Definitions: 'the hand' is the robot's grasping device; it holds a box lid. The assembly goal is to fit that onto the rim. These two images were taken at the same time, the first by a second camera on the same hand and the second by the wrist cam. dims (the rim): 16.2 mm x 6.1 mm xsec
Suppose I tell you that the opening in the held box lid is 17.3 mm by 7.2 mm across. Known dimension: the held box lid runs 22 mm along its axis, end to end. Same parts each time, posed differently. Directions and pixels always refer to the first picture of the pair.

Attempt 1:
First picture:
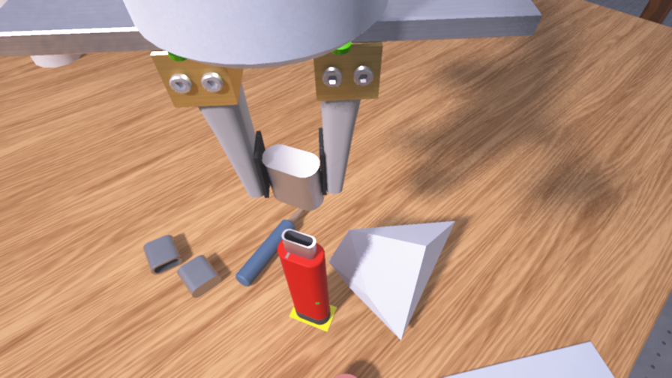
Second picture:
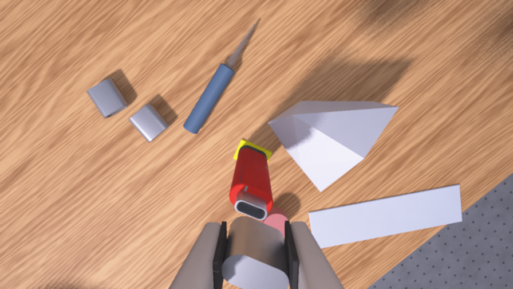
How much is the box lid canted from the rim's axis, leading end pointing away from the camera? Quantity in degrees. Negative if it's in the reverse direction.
2
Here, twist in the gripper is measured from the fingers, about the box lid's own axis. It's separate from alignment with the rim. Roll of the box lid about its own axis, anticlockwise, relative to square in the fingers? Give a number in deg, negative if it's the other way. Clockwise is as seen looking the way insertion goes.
-26
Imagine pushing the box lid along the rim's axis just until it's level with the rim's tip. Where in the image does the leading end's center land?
[304, 230]

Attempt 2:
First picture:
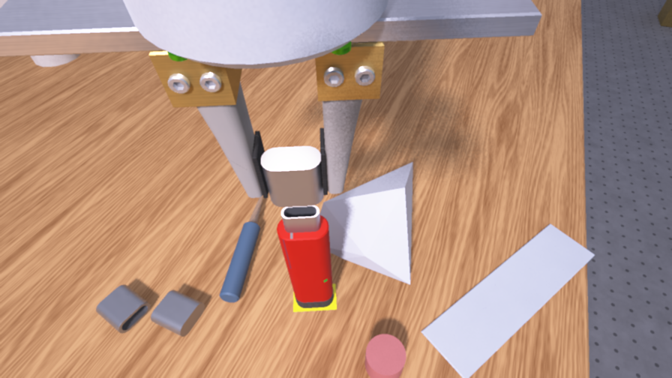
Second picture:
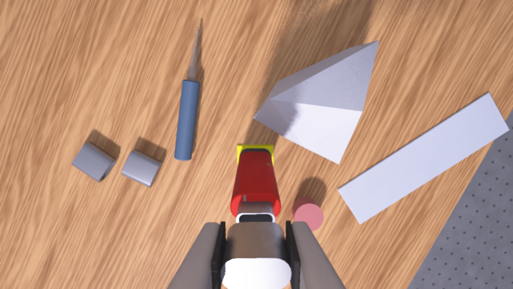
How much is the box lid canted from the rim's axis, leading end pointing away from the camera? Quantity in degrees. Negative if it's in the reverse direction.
0
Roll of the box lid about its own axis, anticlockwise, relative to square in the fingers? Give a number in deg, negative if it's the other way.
0
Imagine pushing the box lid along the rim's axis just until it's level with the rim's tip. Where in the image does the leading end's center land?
[300, 211]
